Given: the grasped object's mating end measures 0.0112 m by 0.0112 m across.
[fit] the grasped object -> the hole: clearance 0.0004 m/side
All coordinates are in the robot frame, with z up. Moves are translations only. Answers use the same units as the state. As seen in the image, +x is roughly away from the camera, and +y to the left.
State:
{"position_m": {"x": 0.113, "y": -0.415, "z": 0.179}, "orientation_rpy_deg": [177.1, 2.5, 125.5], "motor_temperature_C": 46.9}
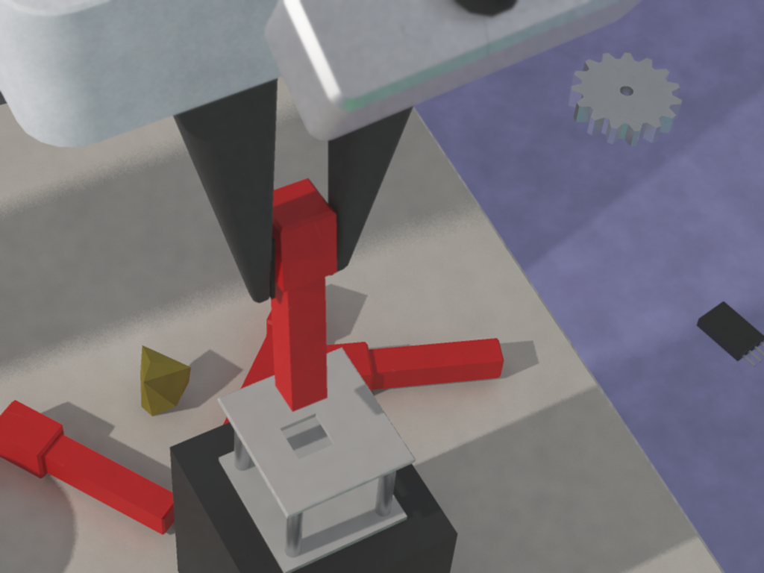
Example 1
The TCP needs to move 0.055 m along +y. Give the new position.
{"x": 0.113, "y": -0.360, "z": 0.179}
